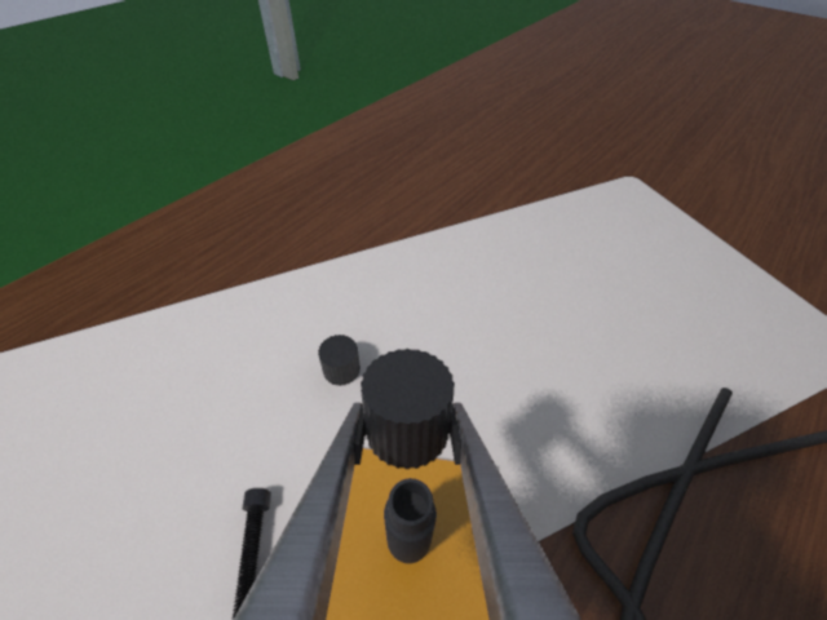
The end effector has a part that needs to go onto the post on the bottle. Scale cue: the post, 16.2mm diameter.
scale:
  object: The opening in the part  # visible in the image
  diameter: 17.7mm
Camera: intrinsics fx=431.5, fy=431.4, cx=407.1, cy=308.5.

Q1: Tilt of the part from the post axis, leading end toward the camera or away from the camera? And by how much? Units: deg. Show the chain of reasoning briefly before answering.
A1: If it were straight, the part would be seen about 25° from end-on
It's seen about 32° from end-on
Its back end leans 32 - 25 = 7° away from the camera, so its leading end points toward the camera
So: 7 degrees toward
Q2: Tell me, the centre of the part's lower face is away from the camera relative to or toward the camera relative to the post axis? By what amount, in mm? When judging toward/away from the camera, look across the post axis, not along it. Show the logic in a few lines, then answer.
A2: Leading end at (407, 430), post at (410, 500)
Gap along the axis ≈ 51.0 mm
Pushed straight on, it lands at (406, 491)
Its miss has a component of 9.2 px away from the camera
Scale that way ≈ 2.92 px/mm
Offset = 9.2 / 2.92 = 3.2 mm
So: 3.2 mm away
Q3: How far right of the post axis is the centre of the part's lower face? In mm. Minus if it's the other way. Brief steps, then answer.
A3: Leading end at (407, 430), post at (410, 500)
Gap along the axis ≈ 51.0 mm
Pushed straight on, it lands at (406, 491)
Its miss has a component of 4.6 px left
Scale that way ≈ 2.8 px/mm
Offset = 4.6 / 2.8 = 1.6 mm
So: -1.6
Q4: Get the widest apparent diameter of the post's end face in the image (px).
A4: 48
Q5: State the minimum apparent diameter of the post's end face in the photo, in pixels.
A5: 45
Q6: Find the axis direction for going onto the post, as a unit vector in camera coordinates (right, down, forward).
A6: [-0.01, 0.65, 0.76]
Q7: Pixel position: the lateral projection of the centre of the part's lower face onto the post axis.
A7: (413, 441)
